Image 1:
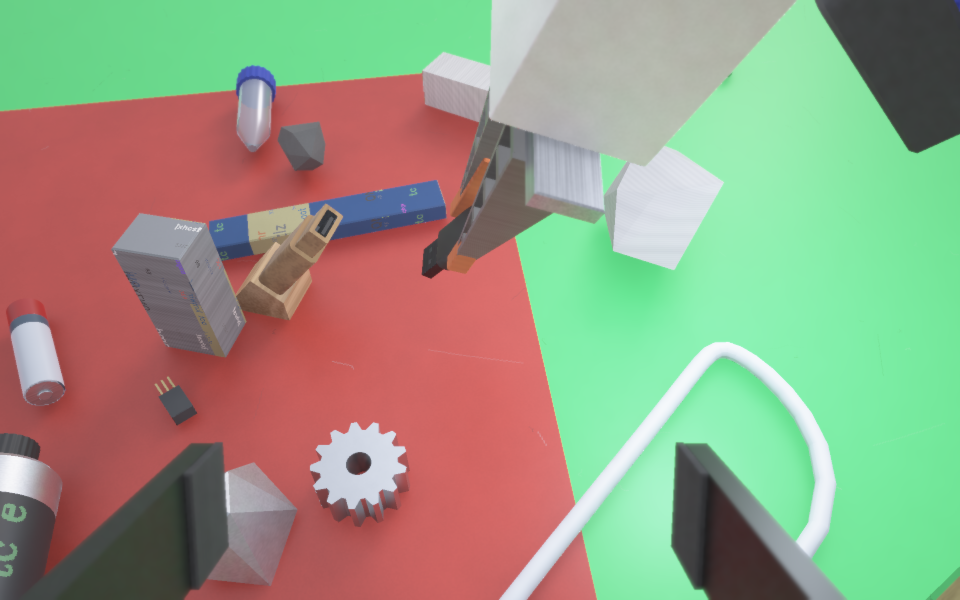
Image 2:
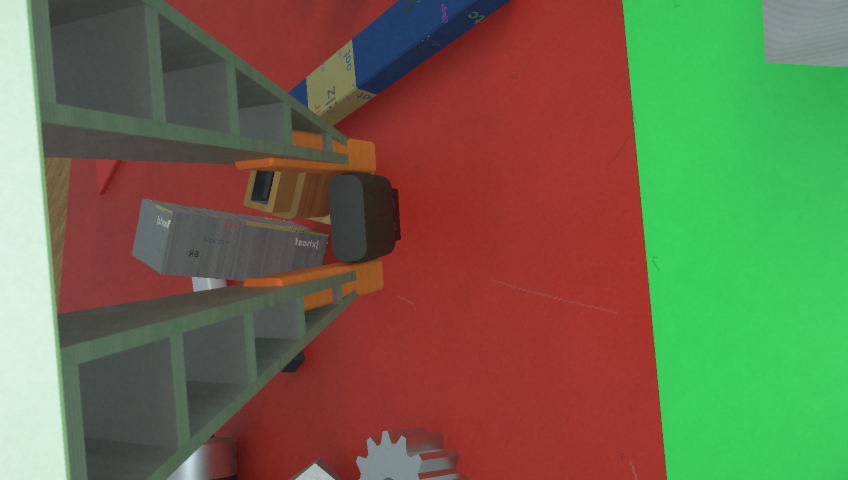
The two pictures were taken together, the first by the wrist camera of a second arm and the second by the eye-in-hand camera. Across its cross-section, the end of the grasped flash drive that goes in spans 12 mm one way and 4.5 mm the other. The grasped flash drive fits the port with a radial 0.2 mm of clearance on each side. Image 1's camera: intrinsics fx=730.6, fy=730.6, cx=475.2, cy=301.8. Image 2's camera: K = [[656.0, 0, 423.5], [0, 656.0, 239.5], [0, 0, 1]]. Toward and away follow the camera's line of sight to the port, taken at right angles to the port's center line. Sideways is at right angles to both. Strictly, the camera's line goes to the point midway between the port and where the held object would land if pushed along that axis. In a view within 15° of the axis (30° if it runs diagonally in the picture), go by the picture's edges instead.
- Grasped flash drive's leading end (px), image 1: x=427, y=264
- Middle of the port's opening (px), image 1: x=326, y=223
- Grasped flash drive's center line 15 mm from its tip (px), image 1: x=449, y=247
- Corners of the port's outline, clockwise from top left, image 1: x=327, y=208, x=338, y=216, x=325, y=238, x=314, y=230
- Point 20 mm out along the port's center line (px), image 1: x=351, y=197
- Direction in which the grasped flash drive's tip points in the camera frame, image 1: [-0.59, 0.39, 0.71]
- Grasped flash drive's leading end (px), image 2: x=390, y=214
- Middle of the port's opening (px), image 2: x=263, y=180
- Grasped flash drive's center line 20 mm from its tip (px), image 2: x=369, y=216
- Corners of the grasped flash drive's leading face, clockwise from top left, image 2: x=379, y=189, x=398, y=188, x=401, y=239, x=382, y=240
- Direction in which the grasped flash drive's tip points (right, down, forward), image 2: [0.17, -0.05, 0.98]
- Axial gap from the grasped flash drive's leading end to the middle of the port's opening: 15 mm
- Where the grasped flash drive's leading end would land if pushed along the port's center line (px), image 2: x=402, y=213
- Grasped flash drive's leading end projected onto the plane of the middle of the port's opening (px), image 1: x=406, y=280

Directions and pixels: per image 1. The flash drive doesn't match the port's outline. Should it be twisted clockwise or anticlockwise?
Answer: clockwise

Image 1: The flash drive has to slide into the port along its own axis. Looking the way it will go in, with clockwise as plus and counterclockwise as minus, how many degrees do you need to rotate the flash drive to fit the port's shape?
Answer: +18°

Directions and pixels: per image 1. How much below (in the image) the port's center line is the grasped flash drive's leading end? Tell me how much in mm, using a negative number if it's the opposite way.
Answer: 37

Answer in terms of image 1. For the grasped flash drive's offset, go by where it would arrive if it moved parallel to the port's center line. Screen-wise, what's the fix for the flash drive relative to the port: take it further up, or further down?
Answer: Take it further up on the screen.

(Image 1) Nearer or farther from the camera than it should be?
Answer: farther

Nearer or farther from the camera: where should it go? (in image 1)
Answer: nearer

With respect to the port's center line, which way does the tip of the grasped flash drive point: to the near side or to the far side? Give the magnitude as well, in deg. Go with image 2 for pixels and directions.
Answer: 0°
